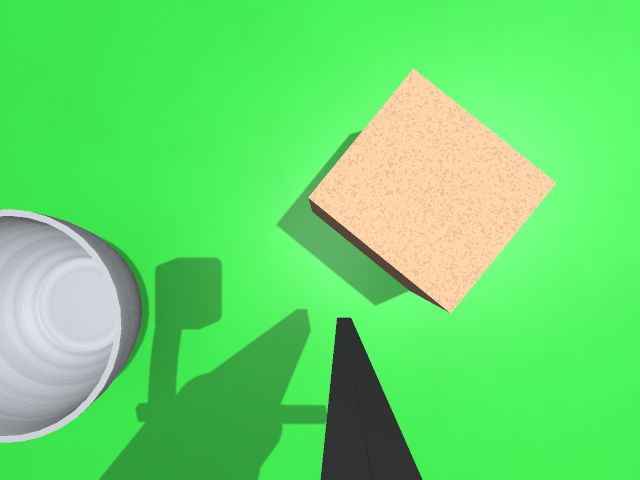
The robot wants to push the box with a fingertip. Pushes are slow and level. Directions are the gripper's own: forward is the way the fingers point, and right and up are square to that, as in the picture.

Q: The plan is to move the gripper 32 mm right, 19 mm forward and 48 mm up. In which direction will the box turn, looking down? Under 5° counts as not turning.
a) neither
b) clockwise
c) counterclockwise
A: a

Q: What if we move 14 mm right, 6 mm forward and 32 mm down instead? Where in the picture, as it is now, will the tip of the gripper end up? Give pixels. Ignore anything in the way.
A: (367, 370)

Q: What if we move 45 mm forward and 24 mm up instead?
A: (338, 241)
